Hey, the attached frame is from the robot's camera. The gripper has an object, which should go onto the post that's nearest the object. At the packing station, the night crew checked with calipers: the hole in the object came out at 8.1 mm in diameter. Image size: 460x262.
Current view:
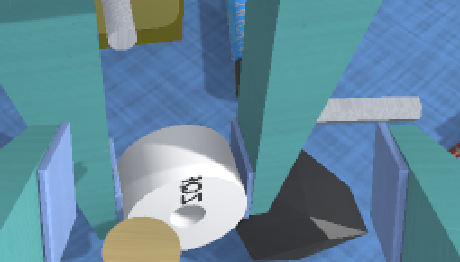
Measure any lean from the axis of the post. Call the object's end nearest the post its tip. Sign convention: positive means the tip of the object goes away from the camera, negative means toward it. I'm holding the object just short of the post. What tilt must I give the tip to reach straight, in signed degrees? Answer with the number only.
-2.4

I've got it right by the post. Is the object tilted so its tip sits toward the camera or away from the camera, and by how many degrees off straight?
Tip away from the camera, 2.4°

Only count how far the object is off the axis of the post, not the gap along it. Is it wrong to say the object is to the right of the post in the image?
No

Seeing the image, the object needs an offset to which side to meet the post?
The left

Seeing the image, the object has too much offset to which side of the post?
The right
